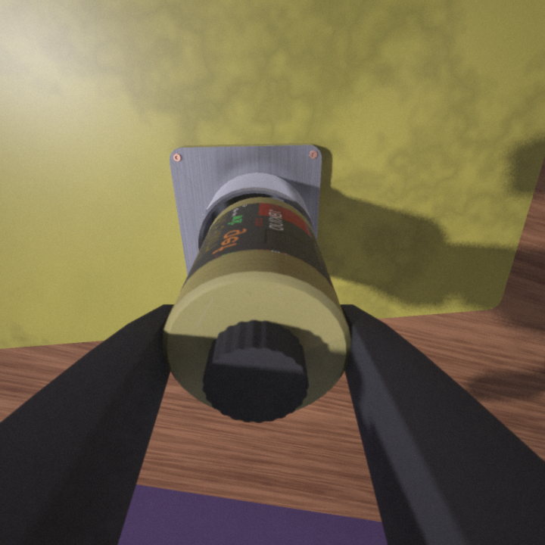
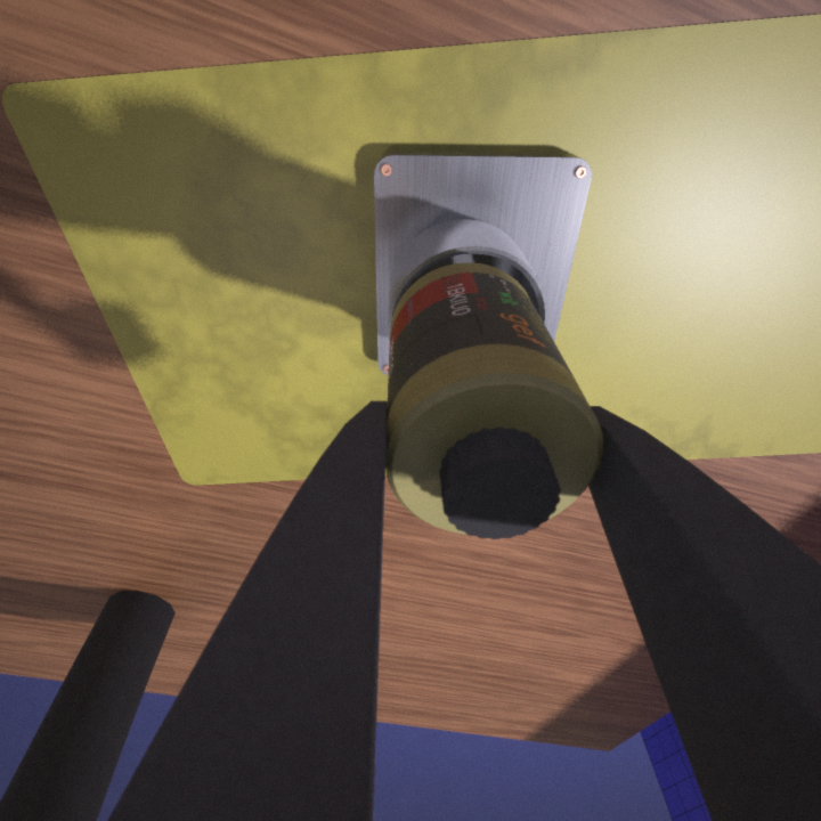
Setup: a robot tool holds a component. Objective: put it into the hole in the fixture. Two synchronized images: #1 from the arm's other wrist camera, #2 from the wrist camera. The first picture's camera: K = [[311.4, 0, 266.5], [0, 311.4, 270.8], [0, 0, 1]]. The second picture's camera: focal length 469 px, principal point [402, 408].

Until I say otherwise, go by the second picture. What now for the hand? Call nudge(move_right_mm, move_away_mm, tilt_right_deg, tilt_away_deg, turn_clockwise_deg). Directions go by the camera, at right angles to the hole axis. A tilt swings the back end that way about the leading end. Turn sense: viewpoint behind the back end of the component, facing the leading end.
nudge(2.9, 0.5, 0, 0, 0)
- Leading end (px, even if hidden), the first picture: [261, 250]
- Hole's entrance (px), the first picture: [256, 248]
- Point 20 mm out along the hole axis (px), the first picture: [255, 264]
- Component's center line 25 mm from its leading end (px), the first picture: [260, 271]
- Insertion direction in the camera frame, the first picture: [0.00, -0.47, 0.88]
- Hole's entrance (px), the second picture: [467, 327]
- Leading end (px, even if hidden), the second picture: [461, 332]
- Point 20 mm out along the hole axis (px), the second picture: [473, 349]
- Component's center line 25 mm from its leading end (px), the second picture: [468, 361]
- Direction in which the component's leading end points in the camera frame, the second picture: [0.00, -0.59, 0.81]
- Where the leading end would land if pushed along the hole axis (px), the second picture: [460, 327]
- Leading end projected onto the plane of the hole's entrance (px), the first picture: [261, 247]
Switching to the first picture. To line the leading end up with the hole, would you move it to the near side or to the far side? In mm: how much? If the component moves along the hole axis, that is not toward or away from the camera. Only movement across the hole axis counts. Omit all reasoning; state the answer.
0.6 mm to the far side
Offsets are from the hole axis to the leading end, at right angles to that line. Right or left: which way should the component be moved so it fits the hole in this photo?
left
